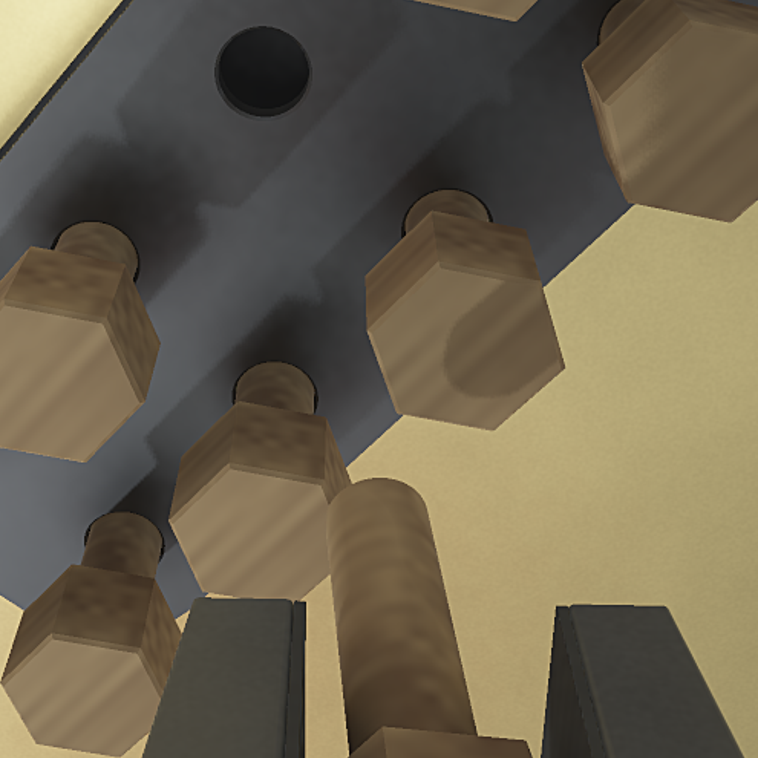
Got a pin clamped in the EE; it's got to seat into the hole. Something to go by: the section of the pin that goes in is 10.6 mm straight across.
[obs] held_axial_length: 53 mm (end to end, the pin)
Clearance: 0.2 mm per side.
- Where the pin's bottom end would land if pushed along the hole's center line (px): [369, 322]
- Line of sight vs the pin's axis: 37.0 deg
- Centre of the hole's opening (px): [263, 74]
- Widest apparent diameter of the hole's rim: 92 px
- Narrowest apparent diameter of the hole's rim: 88 px
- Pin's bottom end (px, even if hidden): [375, 513]
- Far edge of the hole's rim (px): [262, 118]
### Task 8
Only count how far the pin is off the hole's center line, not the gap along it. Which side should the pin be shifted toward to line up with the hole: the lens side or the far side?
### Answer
the lens side
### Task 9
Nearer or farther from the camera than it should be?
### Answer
farther
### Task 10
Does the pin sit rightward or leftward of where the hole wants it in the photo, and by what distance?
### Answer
Rightward, 15 mm
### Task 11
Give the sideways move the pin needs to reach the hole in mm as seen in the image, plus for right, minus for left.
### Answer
-15 mm
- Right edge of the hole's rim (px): [309, 76]
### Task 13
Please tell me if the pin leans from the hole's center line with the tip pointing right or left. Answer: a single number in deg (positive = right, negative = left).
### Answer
-4.6
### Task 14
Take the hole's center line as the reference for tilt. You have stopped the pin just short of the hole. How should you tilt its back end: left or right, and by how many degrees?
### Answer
Left, 4.6°
